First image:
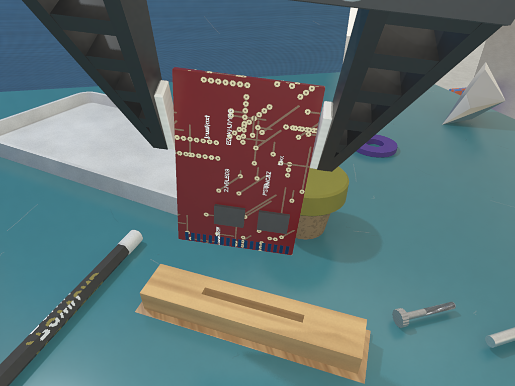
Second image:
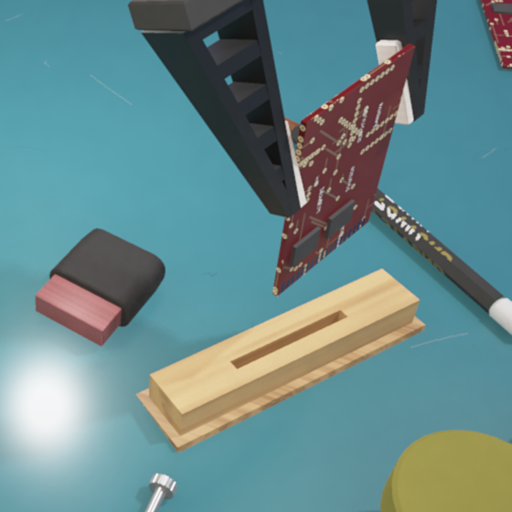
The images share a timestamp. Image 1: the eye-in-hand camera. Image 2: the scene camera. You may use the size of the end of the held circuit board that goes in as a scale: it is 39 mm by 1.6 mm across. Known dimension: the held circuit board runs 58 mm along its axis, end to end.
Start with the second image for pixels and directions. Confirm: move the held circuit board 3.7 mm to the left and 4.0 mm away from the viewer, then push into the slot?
No. That move goes the wrong way. Tilt the held circuit board's rear end 6° away from the viewer, pivoting on its leading end. Turn it 12° clockwise, as seen from its rear end. Shift the held circuit board 3.7 mm to the left and 4.0 mm toward the viewer. Then guide it straight in.
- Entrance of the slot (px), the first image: (251, 304)
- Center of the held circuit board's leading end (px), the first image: (235, 246)
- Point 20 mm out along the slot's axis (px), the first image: (250, 269)
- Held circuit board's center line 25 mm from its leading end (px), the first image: (240, 185)
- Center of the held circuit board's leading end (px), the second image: (321, 257)
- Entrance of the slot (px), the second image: (290, 338)
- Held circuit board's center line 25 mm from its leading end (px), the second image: (336, 189)
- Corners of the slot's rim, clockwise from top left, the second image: (229, 361), (340, 309), (348, 316), (237, 369)
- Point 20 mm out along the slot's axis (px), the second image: (300, 289)
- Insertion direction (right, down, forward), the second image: [0.03, 0.73, 0.68]
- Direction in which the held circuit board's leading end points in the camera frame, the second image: [0.06, 0.66, 0.75]
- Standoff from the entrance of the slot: 29.6 mm
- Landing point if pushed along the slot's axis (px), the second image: (305, 331)
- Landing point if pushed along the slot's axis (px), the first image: (238, 300)
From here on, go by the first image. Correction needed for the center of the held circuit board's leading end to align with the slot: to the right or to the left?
Right
